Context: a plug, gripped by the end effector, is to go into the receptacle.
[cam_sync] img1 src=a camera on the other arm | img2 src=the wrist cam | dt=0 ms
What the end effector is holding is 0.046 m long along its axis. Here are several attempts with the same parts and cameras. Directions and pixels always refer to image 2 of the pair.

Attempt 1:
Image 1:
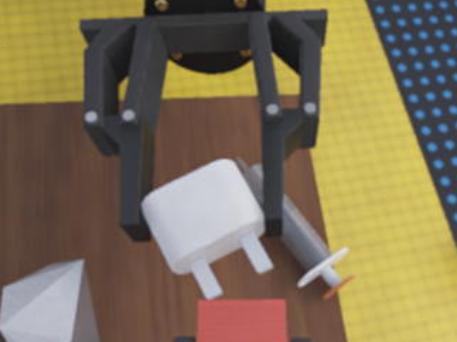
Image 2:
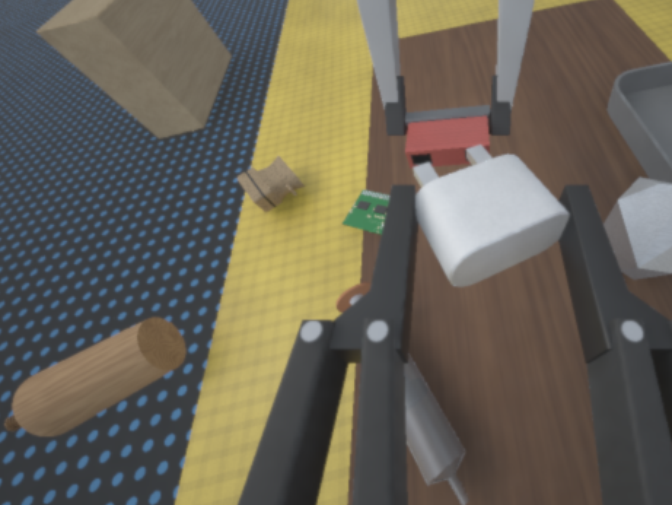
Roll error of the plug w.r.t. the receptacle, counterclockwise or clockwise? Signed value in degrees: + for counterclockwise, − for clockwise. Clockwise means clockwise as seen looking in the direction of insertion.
-6

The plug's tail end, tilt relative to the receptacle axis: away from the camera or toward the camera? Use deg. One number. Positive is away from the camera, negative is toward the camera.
-3

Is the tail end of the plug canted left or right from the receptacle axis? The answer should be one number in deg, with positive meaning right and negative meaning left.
26

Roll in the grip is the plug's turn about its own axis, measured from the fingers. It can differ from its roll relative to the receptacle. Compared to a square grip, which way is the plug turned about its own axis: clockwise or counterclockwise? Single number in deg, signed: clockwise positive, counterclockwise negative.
-1

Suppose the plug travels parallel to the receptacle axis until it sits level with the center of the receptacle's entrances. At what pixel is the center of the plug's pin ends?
[447, 147]

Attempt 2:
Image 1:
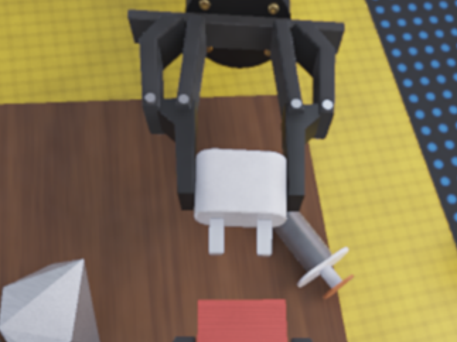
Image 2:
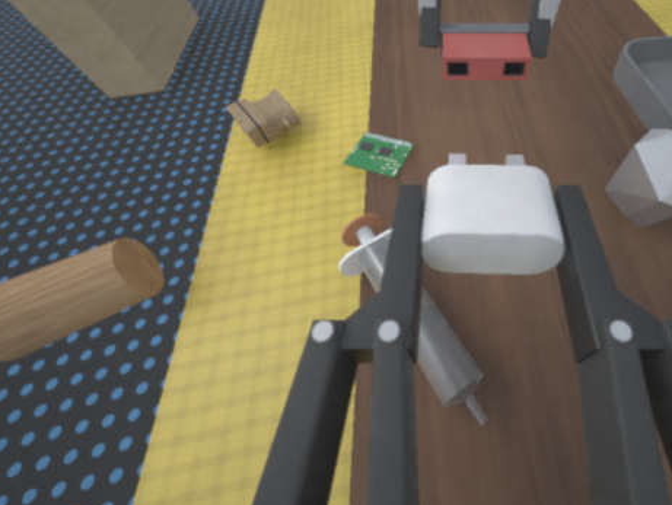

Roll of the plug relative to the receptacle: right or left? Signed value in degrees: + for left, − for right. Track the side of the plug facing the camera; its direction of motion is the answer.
0

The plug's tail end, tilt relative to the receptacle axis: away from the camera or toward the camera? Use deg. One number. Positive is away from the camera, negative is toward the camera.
-7

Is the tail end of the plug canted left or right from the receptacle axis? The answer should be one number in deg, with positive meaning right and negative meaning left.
0

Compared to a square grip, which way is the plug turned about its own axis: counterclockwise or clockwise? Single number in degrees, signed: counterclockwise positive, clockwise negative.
0

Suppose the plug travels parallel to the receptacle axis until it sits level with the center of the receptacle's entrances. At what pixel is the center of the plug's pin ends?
[481, 111]

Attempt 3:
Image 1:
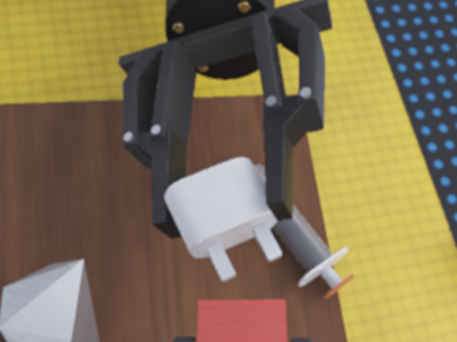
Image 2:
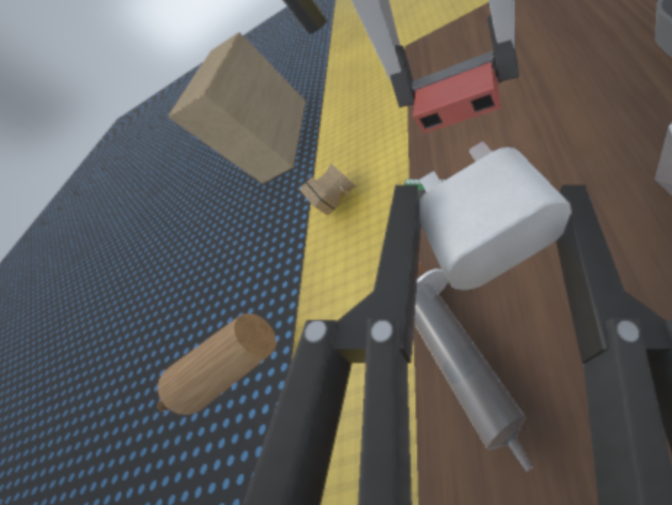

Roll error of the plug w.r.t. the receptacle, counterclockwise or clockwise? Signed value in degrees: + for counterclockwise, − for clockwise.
-2

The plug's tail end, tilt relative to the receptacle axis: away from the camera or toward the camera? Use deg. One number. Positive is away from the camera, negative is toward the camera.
-9

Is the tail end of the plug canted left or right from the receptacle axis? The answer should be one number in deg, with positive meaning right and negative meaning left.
23

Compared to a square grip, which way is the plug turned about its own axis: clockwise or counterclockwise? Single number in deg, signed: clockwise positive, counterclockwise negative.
-22

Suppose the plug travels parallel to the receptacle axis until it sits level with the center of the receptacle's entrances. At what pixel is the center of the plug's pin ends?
[453, 133]
